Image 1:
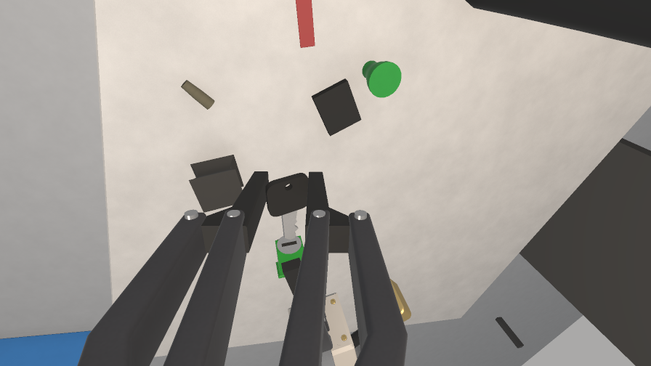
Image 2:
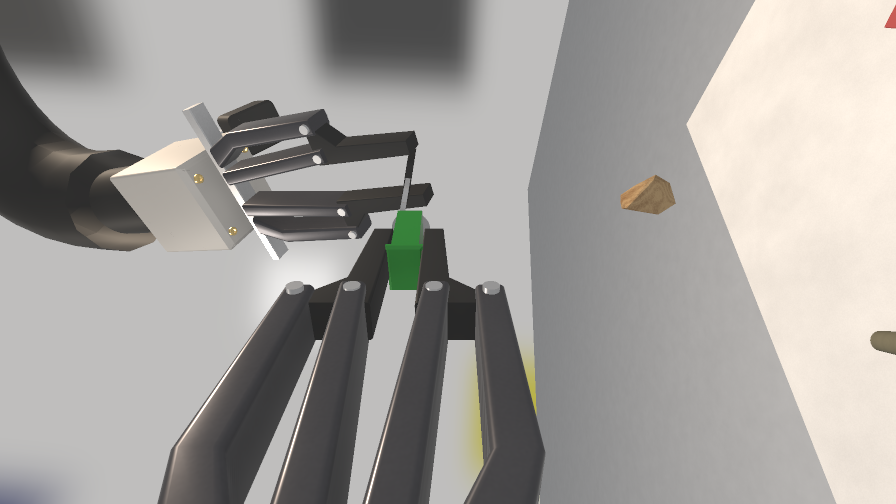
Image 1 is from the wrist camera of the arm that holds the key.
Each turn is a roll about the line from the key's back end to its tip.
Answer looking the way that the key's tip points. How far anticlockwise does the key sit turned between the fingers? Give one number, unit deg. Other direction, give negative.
25.1
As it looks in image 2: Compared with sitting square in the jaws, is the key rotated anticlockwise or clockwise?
Clockwise
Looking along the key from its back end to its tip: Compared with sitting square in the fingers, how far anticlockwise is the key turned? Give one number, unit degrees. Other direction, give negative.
25.1
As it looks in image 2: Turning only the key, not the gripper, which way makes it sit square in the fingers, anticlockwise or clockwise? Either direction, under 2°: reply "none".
Anticlockwise
